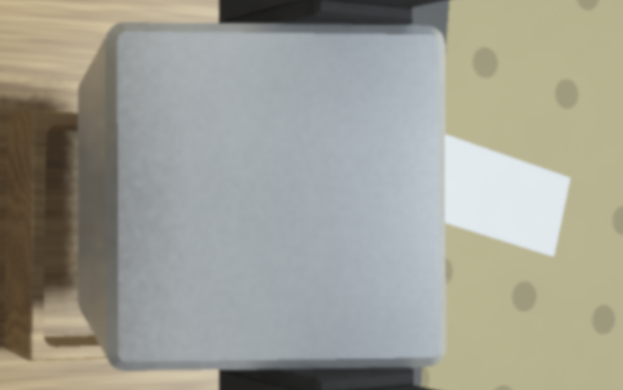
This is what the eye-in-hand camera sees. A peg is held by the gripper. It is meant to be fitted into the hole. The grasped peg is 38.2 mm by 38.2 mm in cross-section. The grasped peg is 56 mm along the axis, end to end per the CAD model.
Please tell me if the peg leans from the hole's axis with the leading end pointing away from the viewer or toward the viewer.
away
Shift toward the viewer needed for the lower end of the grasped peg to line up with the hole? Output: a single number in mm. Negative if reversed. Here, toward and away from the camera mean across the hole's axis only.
0.1
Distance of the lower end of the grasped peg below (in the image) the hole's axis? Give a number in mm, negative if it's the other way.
-7.1
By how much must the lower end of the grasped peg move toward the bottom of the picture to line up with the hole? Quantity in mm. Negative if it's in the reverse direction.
7.1
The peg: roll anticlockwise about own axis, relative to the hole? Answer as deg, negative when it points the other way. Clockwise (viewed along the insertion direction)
1
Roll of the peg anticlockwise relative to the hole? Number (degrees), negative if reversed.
1
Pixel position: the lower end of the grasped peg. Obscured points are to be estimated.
[195, 196]
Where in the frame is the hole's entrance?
[147, 236]
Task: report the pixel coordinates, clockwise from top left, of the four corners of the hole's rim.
[46, 124], [245, 132], [242, 340], [43, 347]
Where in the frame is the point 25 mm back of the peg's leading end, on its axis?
[225, 196]
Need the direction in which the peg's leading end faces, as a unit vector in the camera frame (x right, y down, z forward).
[-0.08, 0.01, 1.00]
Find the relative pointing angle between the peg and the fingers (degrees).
22°
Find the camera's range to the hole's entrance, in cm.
19.0 cm
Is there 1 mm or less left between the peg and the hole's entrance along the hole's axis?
no
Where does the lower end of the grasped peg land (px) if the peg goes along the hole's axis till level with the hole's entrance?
[150, 196]
